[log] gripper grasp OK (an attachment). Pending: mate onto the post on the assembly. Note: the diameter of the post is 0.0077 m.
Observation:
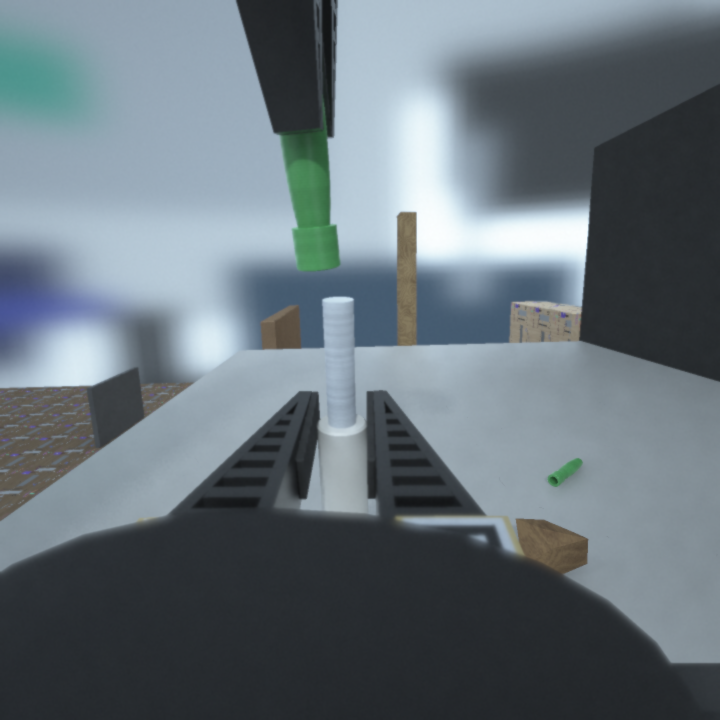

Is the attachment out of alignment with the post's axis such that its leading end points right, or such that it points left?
Right
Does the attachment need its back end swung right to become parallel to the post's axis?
Yes
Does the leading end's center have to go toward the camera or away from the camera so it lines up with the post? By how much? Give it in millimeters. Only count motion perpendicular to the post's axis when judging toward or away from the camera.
Toward, 17.3 mm
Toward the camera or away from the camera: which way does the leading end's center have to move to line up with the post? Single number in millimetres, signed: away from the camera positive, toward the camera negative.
-17.3
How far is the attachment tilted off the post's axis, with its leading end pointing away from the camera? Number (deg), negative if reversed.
3
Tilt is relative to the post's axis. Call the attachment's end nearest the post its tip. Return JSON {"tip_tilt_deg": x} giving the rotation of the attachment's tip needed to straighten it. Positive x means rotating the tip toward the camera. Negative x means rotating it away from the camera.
{"tip_tilt_deg": 3}
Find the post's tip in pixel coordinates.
(337, 299)
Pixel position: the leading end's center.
(319, 267)
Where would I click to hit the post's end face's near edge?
(338, 302)
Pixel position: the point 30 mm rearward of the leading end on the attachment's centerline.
(305, 149)
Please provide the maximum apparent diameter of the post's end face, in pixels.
31 px
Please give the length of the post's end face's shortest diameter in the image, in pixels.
6 px
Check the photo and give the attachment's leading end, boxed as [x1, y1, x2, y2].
[297, 263, 340, 271]
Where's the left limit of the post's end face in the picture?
(322, 300)
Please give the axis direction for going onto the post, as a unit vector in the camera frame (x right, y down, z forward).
[0.02, 0.95, 0.32]
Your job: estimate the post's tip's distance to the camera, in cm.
10.9 cm
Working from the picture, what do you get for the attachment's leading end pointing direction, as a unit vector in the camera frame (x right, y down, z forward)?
[0.08, 0.92, 0.37]
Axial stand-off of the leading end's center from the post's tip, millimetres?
6.1 mm
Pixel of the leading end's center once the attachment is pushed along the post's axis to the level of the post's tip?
(320, 289)
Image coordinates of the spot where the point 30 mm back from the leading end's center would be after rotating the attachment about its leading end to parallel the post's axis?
(313, 150)
